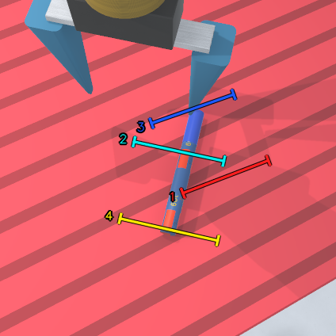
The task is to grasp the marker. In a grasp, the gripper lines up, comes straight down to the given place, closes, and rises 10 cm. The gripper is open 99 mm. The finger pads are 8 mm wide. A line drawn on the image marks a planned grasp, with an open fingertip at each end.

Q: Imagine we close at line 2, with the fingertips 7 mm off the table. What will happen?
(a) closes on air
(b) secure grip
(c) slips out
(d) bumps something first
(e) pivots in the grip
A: b
